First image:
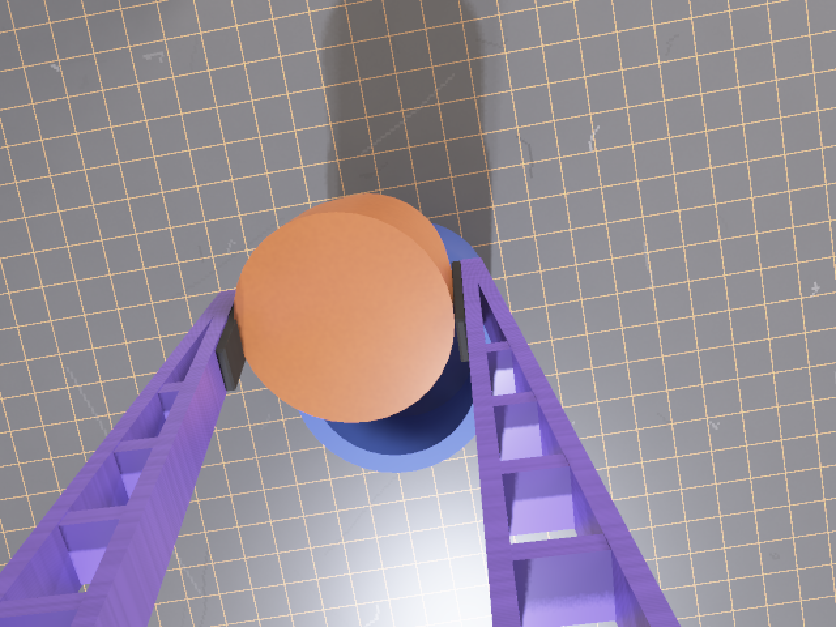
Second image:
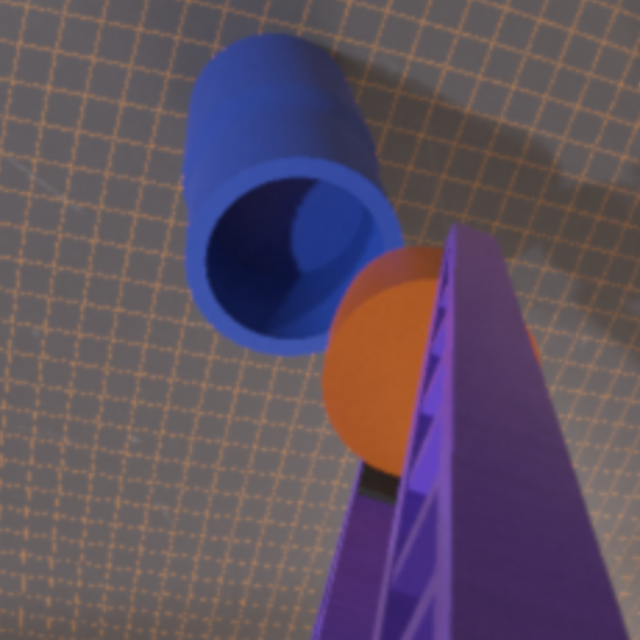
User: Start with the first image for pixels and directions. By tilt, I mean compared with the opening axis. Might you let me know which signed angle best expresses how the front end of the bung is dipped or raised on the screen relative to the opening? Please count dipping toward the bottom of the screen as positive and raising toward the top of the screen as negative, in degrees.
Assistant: -9°
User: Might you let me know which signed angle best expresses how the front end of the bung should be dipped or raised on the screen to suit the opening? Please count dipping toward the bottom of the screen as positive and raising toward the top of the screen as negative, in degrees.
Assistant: +9°
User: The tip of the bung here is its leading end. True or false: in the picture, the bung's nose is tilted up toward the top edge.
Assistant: True
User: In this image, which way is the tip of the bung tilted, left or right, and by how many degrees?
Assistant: Right, 5 degrees
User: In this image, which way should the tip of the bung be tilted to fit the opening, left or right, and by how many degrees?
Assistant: Left, 5 degrees
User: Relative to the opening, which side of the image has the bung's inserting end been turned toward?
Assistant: Right
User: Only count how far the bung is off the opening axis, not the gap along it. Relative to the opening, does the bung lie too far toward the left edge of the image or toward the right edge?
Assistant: It lies too far toward the left edge.
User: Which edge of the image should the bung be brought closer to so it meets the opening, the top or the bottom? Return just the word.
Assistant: bottom
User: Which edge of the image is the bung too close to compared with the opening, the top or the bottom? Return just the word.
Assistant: top
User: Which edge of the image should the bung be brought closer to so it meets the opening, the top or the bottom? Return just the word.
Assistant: bottom
